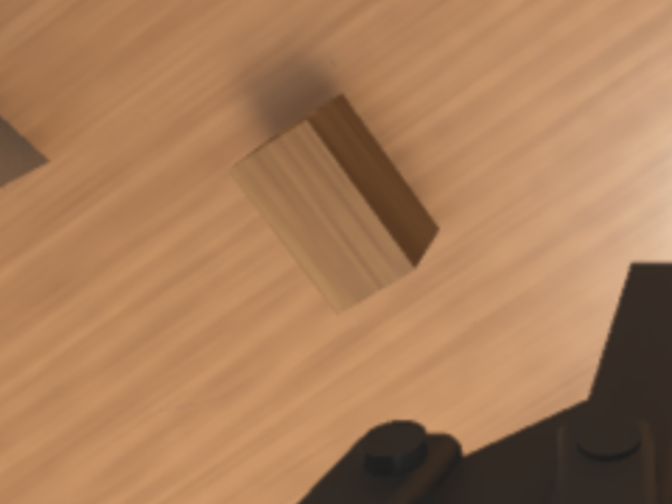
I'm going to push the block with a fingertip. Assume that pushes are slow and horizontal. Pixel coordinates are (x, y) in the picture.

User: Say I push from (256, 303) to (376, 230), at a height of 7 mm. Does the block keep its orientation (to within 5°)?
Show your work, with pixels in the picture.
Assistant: In the picture, it goes mostly right.
The center of mass is at (339, 201). Projected to the push's height, it's at (348, 192).
The push's line passes below the center of mass.
Pushing right, below the center of mass, turns it counterclockwise.
Answer: No
